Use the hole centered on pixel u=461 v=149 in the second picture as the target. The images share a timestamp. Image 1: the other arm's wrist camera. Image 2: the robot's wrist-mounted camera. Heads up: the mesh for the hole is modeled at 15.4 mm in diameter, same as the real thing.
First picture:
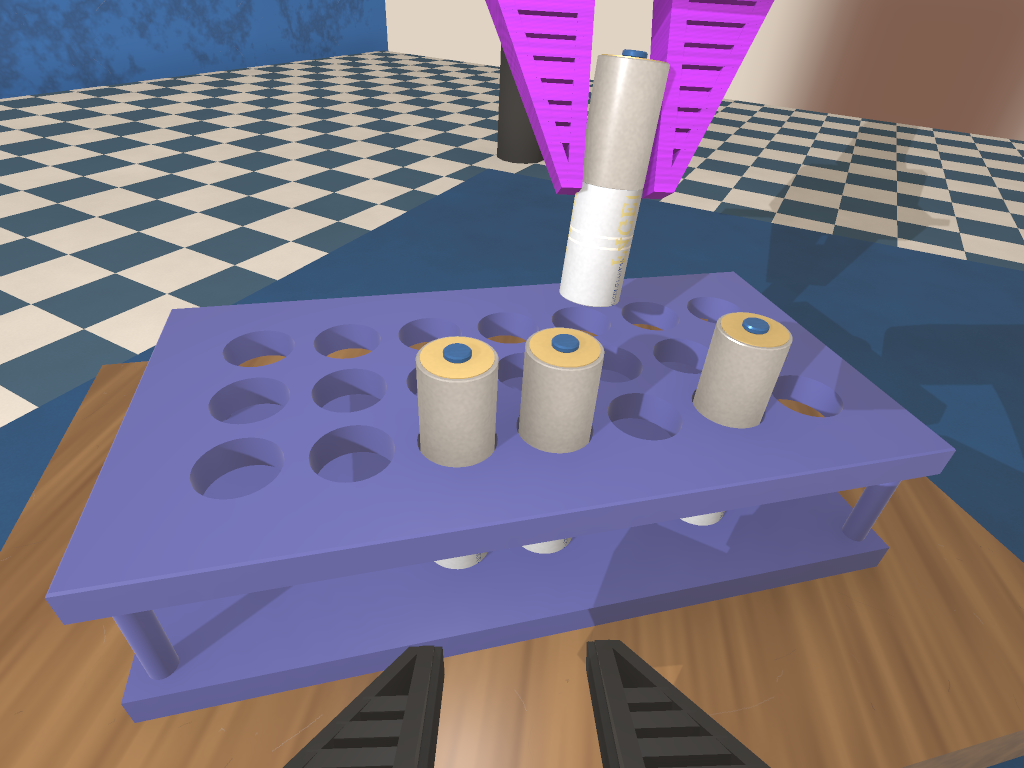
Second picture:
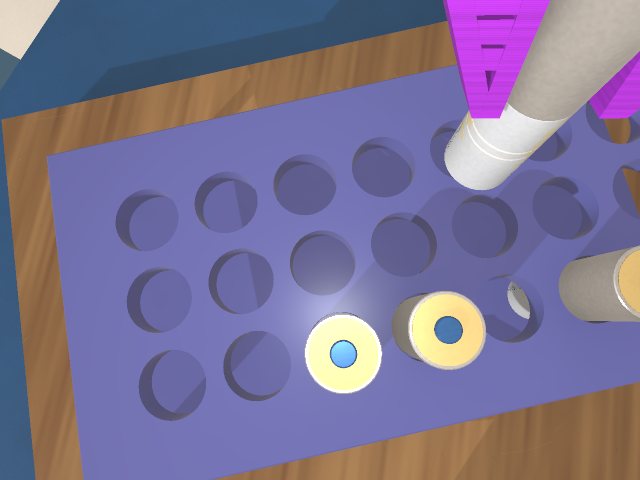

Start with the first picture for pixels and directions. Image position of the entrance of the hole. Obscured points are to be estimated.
(581, 321)
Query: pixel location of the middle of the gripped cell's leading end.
(588, 296)
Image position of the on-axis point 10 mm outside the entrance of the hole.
(586, 286)
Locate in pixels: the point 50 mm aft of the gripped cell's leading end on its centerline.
(634, 58)
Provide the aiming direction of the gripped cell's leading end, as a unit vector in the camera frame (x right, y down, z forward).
[-0.11, 0.87, 0.48]
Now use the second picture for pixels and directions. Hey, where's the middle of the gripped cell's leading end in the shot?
(476, 160)
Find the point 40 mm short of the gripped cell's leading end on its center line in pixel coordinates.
(597, 11)
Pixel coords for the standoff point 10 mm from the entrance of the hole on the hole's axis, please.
(475, 131)
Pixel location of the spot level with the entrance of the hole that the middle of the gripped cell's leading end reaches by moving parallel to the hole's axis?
(462, 176)
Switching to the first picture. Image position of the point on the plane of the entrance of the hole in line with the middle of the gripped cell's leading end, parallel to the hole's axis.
(583, 335)
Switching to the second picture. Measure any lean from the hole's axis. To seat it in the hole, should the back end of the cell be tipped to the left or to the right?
left
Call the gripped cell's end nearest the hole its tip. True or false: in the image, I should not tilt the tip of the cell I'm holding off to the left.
True
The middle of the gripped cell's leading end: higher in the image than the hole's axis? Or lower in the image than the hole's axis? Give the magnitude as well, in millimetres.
lower, 6.9 mm
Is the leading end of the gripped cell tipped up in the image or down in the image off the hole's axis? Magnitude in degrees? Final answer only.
down, 7 deg
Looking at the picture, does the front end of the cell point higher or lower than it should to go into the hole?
lower
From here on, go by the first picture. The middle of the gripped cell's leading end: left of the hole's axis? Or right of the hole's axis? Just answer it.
right
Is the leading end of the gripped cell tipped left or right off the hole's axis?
left
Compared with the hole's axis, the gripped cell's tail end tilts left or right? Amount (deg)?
right, 2 deg
